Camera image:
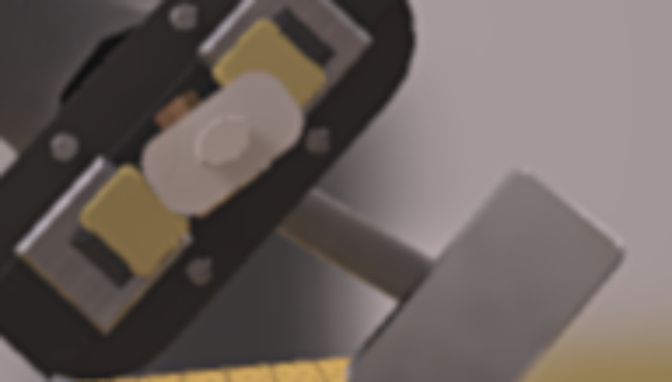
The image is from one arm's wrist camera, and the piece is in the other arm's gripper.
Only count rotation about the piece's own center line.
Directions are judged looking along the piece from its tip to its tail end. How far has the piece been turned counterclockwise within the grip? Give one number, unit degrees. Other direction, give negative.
-11
